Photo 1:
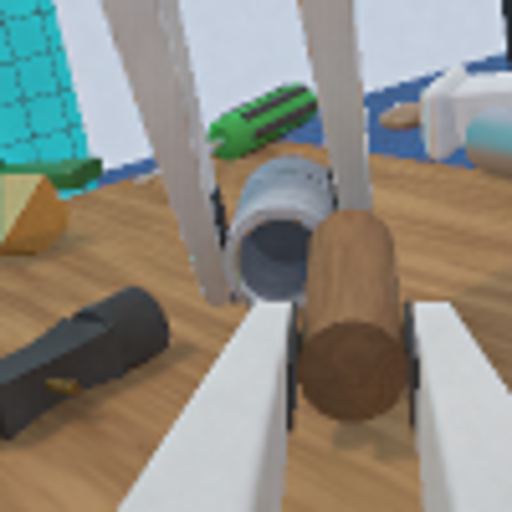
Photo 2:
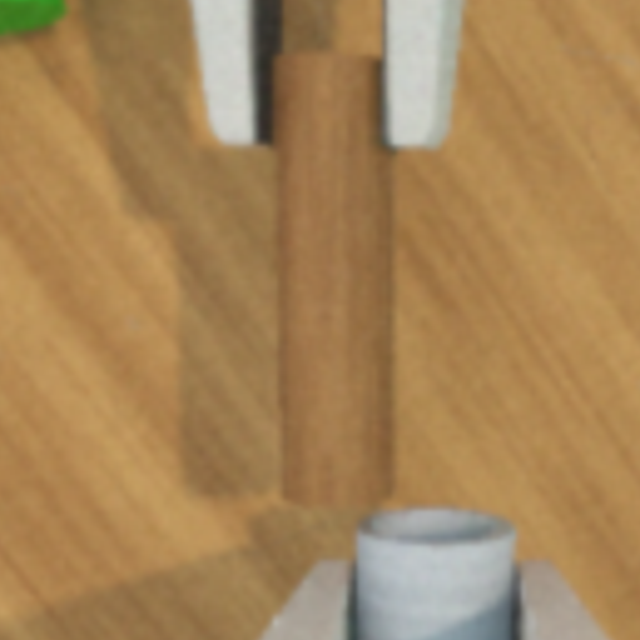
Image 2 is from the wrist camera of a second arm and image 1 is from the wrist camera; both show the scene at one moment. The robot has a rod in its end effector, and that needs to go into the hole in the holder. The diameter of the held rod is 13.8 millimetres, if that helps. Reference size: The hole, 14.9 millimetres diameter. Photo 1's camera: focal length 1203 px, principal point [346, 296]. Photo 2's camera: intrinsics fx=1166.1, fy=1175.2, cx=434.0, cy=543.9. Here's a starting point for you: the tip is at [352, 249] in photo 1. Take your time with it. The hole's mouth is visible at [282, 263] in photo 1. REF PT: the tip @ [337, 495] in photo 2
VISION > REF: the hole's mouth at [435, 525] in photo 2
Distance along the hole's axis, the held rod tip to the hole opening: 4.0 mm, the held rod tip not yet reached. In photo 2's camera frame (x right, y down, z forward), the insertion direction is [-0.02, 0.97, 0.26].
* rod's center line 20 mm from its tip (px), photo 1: [352, 291]
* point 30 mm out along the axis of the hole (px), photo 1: [270, 330]
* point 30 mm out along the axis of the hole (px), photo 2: [439, 278]
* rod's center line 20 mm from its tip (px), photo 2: [336, 330]
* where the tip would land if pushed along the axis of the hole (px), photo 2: [337, 527]
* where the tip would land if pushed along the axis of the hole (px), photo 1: [352, 242]

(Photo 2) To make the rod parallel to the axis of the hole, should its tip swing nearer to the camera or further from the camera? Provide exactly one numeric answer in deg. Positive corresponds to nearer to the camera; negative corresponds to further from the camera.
0

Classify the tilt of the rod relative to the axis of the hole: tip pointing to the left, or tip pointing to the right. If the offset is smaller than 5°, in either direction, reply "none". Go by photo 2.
none

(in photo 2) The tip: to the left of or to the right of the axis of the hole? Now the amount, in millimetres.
12.2 mm left

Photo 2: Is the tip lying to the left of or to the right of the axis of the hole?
left
